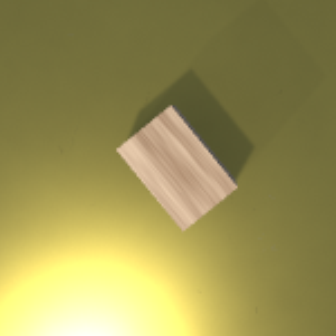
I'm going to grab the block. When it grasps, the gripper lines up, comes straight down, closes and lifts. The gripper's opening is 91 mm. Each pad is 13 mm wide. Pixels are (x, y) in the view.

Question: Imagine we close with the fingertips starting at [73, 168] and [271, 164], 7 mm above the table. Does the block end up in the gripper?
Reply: Yes.
